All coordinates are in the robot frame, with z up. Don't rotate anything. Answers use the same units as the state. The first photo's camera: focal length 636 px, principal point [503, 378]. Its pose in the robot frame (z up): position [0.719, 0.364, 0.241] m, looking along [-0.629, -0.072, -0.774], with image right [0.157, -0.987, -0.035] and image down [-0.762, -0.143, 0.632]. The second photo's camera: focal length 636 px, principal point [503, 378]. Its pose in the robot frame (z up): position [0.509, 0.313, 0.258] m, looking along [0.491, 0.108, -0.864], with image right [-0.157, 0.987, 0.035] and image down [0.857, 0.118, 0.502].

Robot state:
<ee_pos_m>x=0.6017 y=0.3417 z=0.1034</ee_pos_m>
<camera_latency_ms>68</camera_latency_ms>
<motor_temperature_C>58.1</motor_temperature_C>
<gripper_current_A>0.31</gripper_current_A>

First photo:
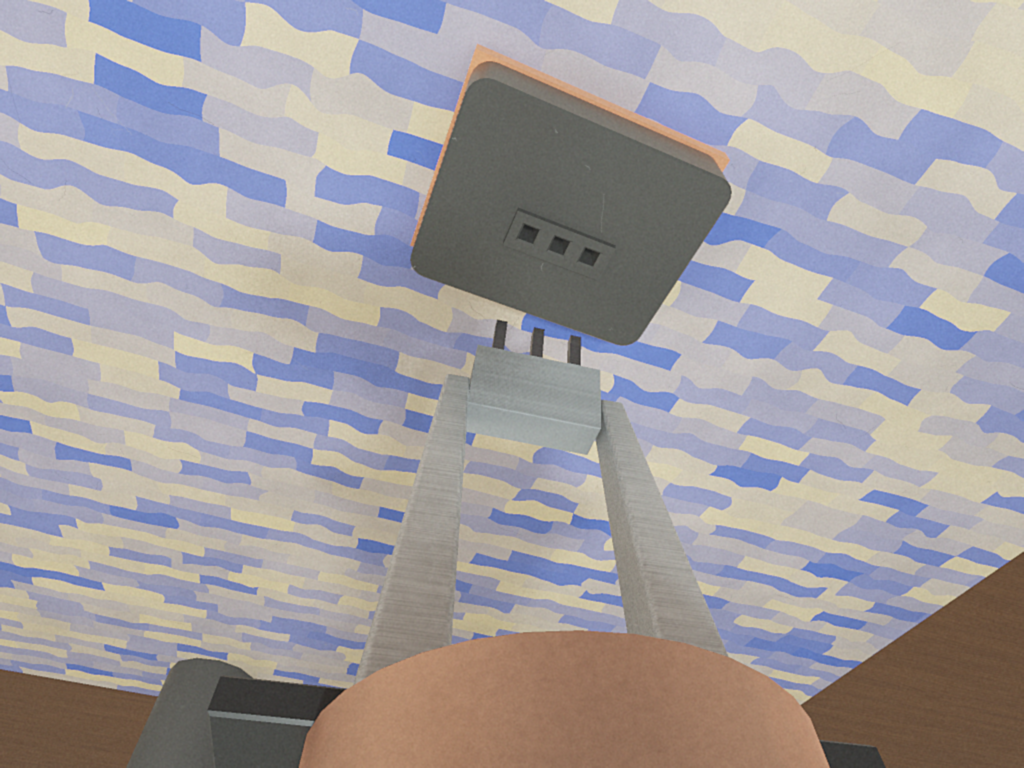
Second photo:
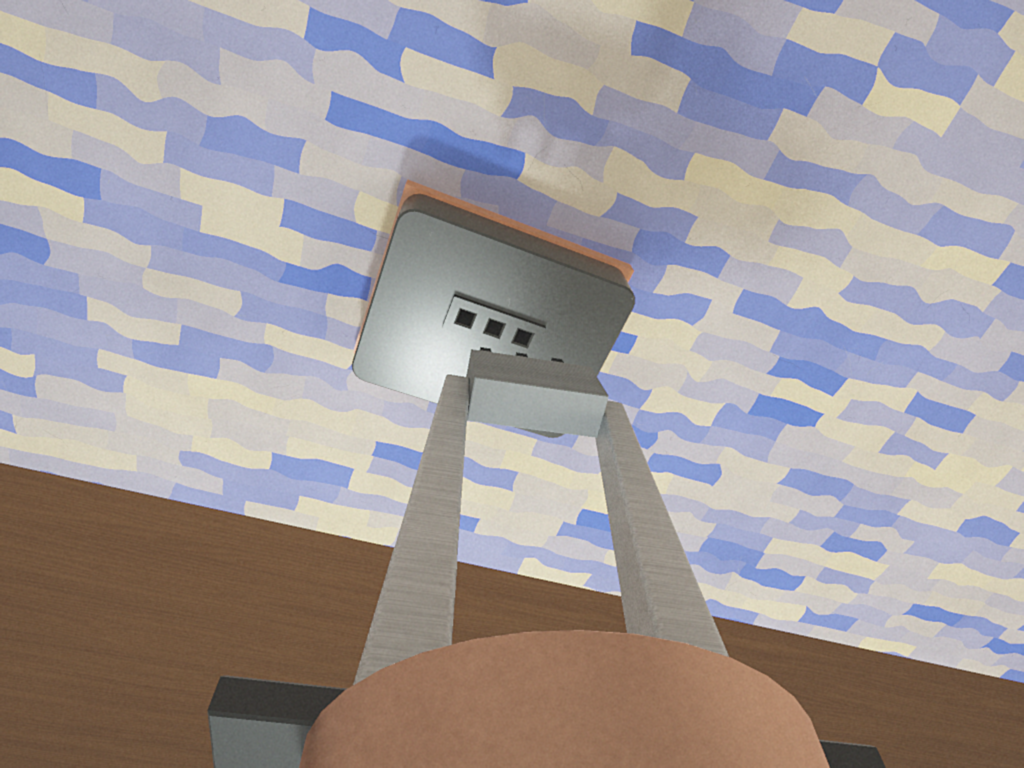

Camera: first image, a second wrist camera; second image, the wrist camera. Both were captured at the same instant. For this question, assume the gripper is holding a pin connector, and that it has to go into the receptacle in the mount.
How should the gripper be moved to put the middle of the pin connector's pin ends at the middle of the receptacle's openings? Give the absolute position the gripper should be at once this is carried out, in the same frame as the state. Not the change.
x=0.6116 y=0.3355 z=0.0624
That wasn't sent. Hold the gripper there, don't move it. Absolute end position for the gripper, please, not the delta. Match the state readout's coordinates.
x=0.6017 y=0.3417 z=0.1034
